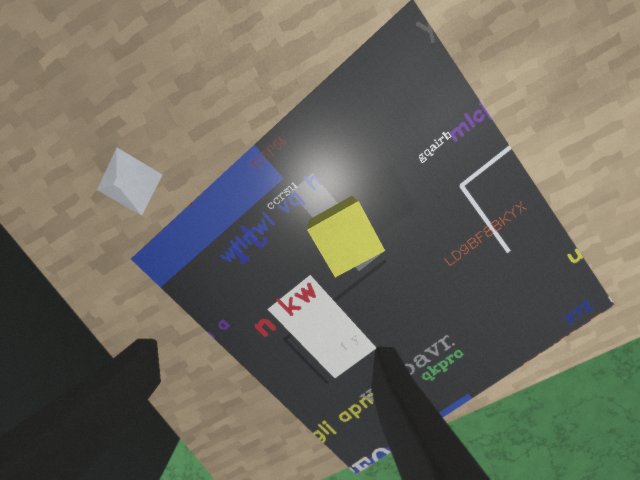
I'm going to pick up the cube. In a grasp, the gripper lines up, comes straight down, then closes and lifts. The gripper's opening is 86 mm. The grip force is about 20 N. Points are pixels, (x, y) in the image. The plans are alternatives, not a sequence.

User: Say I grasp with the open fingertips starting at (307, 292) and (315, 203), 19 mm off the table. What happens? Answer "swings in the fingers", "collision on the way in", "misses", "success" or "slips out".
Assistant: slips out

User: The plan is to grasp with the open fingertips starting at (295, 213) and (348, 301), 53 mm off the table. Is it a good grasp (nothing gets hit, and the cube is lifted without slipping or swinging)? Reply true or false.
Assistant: false

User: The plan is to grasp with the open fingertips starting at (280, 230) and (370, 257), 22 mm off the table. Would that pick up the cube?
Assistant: No

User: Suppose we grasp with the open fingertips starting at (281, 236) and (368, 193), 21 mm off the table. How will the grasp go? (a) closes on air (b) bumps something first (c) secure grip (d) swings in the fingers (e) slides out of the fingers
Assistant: c

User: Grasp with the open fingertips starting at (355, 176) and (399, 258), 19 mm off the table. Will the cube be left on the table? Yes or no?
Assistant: Yes

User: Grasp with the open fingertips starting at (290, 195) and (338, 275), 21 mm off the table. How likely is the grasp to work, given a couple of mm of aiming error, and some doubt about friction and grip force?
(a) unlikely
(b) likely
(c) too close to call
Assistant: b
